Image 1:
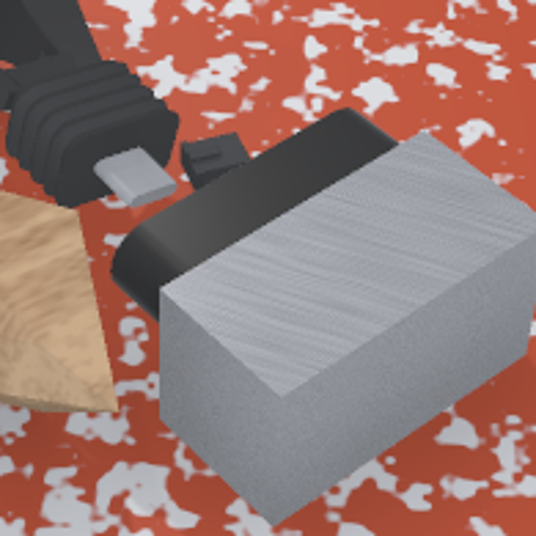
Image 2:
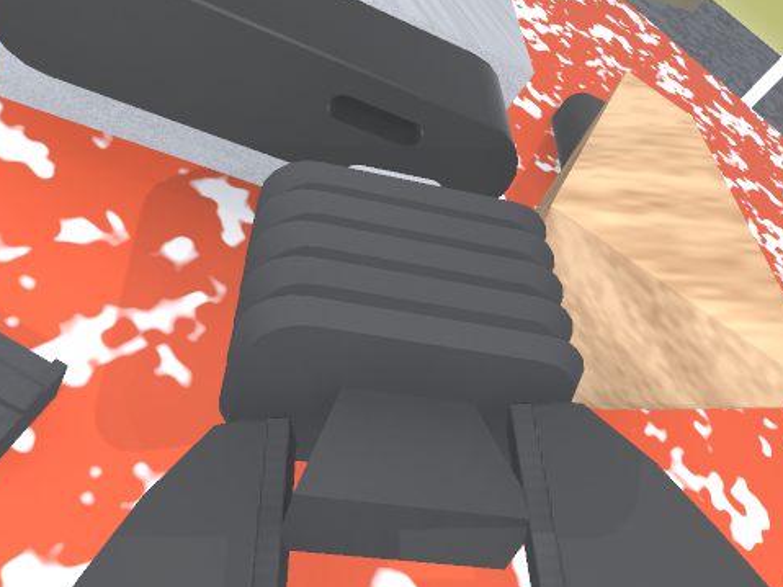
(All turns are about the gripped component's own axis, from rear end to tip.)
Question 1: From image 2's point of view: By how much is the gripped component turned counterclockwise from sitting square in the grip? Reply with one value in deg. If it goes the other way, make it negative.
-17
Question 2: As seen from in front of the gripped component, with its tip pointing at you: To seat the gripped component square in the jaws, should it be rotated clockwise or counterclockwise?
Clockwise
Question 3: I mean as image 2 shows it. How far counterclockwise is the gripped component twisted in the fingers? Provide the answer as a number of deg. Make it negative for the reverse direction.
-17
